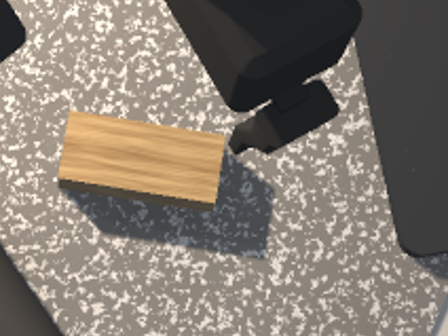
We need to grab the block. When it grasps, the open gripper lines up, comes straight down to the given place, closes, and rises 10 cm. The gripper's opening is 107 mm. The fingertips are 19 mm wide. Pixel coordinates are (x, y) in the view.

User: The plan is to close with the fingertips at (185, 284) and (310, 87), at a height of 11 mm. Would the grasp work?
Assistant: No
